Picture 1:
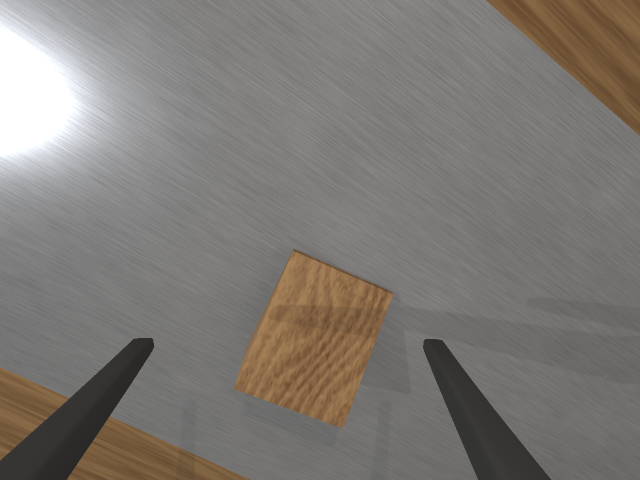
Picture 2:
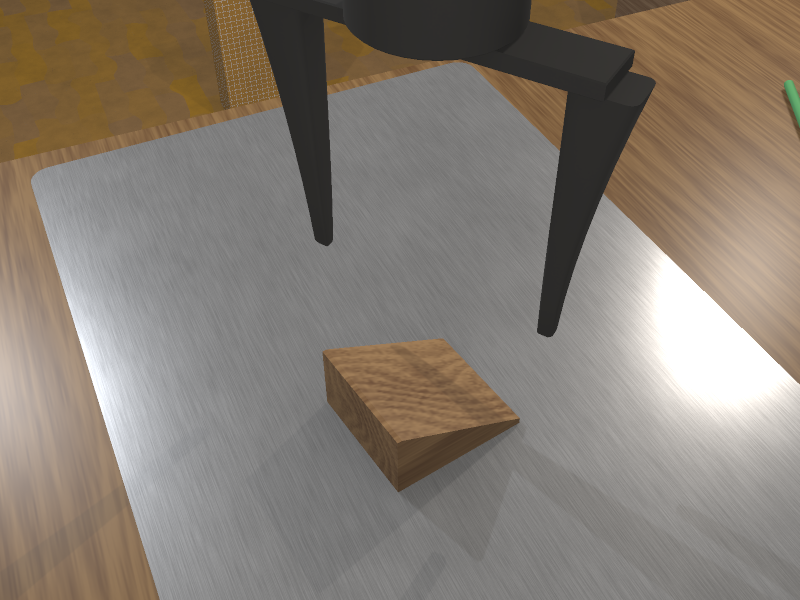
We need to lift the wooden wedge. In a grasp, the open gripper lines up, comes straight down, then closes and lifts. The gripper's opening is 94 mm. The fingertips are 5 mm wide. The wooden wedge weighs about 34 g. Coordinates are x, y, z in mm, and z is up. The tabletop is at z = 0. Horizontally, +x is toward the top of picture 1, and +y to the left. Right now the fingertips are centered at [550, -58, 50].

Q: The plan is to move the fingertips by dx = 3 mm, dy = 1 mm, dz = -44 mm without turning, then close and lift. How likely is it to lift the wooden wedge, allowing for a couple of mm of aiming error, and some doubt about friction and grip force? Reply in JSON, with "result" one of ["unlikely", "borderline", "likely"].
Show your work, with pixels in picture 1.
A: Open fingertips: [192, 279] and [393, 280]
Their height above the table: 6 mm
Way in: clear.
The fingers overlap it by 4 mm from their tips.
They meet a corner or a slope.
That's too steep for friction to hold.
Answer: {"result": "unlikely"}

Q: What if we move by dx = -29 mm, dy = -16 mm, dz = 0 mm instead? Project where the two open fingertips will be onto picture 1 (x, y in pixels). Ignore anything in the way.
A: [208, 407] and [458, 407]

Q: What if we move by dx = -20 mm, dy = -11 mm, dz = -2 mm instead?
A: [195, 384] and [446, 385]
